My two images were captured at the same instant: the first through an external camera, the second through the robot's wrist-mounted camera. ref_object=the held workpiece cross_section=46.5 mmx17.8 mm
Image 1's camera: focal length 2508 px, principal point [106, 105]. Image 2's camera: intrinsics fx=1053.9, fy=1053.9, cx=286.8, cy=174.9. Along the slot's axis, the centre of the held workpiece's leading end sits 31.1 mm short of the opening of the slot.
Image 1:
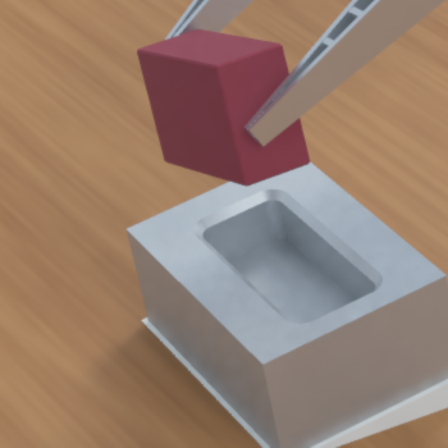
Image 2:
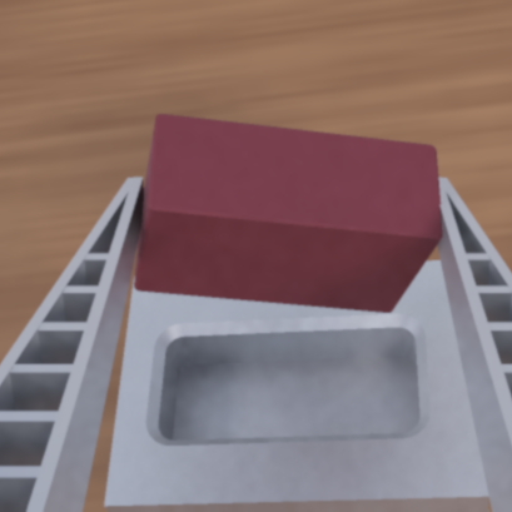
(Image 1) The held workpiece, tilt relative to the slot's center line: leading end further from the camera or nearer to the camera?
nearer

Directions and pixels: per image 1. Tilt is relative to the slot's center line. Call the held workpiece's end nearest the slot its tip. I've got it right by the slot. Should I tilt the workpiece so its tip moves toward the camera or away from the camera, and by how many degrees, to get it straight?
Tip away from the camera, 19°

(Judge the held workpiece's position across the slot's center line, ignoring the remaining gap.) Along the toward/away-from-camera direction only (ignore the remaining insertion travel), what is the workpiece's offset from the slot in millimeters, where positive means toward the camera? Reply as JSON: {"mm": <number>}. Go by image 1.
{"mm": 3.1}

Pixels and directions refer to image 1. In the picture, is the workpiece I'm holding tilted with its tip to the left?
No

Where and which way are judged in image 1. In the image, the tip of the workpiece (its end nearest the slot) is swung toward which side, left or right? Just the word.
right

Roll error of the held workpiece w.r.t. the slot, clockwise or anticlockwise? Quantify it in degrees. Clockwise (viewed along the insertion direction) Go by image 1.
anticlockwise, 1°

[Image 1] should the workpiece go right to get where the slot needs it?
yes

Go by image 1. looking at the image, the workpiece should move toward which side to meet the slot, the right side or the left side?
the right side
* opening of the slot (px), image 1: [285, 253]
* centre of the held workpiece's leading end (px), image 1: [235, 163]
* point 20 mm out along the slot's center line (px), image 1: [272, 187]
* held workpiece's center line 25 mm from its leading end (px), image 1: [211, 63]
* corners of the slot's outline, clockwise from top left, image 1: [196, 226], [274, 190], [380, 282], [297, 322]
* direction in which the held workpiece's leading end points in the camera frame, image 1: [0.24, 0.95, 0.21]
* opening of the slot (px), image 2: [286, 378]
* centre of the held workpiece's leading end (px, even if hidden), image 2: [266, 258]
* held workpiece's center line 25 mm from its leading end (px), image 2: [294, 188]
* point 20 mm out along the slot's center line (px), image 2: [273, 328]
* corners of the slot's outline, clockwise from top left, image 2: [165, 332], [414, 321], [420, 428], [154, 436]
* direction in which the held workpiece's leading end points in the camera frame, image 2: [-0.20, 0.52, 0.83]
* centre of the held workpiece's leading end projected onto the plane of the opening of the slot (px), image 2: [288, 342]
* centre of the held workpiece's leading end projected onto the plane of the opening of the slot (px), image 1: [257, 266]
